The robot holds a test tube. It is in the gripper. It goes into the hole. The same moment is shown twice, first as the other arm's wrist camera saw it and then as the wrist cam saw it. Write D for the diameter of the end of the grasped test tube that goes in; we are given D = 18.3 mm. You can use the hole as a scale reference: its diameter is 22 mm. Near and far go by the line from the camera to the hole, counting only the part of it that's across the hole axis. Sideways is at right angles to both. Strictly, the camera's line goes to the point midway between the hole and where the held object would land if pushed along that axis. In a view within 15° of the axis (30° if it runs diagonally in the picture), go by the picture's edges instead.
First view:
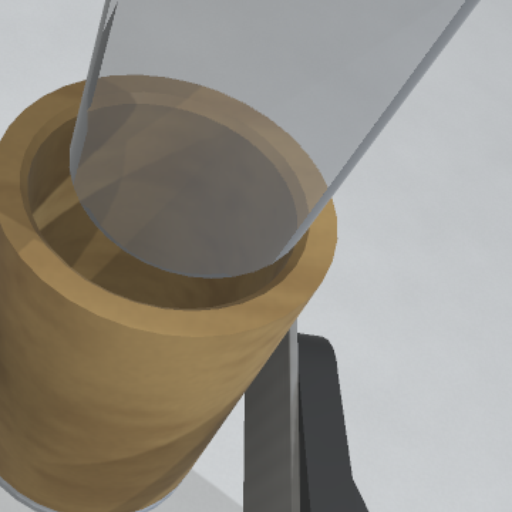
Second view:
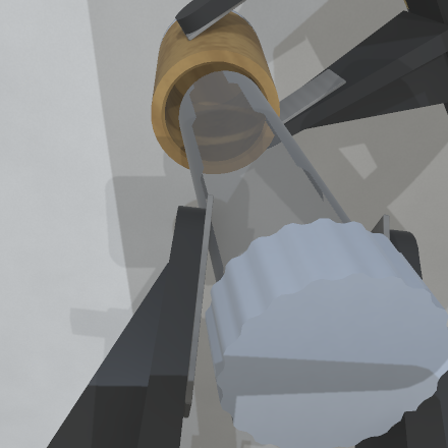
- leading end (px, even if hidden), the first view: x=188, y=179
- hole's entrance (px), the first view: x=165, y=191
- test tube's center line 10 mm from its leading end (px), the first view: x=236, y=77
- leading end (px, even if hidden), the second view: x=222, y=114
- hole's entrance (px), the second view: x=215, y=116
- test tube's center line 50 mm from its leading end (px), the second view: x=273, y=232
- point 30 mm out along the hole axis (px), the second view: x=221, y=184
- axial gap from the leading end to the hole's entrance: 3 mm
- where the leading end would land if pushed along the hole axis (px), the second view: x=221, y=108
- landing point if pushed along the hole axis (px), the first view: x=175, y=211
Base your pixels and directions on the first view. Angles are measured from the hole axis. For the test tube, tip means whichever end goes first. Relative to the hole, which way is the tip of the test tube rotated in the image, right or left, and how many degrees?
Left, 2 degrees
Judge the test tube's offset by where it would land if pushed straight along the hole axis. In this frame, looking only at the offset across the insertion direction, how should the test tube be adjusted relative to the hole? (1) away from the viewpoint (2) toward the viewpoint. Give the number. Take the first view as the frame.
1
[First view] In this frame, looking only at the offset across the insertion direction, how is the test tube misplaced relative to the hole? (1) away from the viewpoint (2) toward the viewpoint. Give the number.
2
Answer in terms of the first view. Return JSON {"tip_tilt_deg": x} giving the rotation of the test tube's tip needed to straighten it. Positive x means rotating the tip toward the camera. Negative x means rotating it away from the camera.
{"tip_tilt_deg": 6}
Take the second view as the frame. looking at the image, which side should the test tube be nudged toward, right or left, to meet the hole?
left
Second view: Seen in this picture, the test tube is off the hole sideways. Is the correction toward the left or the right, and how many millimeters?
Toward the left, 1 mm
